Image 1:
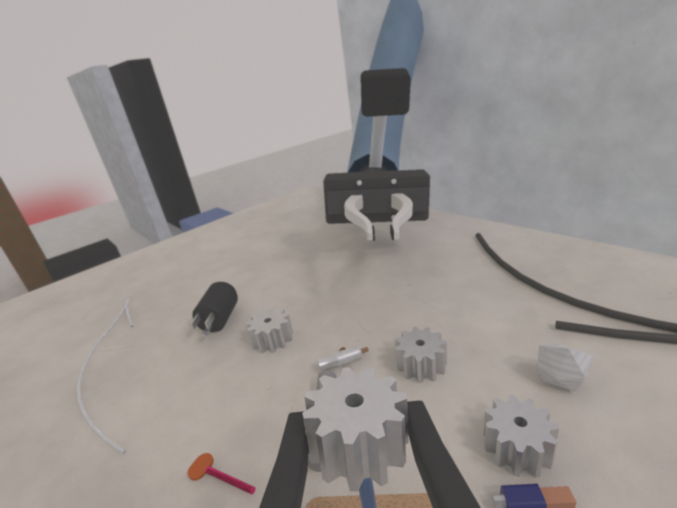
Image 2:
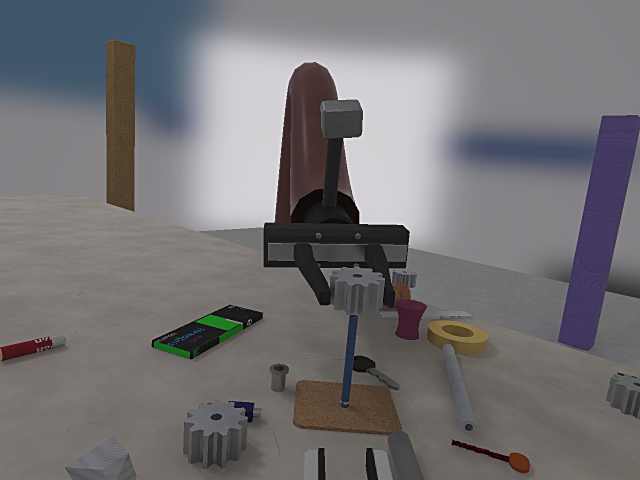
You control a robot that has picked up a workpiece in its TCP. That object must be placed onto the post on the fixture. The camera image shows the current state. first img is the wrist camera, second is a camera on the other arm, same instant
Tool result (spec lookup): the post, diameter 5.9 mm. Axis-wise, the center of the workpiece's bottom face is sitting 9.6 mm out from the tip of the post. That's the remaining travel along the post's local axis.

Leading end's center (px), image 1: (358, 444)
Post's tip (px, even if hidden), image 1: (361, 464)
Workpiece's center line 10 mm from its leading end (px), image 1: (356, 422)
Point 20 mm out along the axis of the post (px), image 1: (355, 427)
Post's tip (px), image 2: (353, 316)
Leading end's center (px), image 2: (355, 303)
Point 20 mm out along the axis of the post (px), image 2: (356, 288)
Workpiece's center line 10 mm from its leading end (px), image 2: (356, 289)
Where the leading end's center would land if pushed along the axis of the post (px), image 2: (354, 317)
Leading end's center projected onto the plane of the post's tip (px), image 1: (361, 461)

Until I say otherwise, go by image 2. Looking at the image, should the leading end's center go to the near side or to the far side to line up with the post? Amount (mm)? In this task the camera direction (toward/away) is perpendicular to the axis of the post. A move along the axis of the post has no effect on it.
1.3 mm to the far side

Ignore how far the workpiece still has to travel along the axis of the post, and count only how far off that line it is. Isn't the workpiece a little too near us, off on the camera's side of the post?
Yes

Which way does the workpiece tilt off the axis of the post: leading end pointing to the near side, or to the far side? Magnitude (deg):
7 degrees to the far side

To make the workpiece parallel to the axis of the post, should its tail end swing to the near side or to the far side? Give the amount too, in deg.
7 degrees to the far side
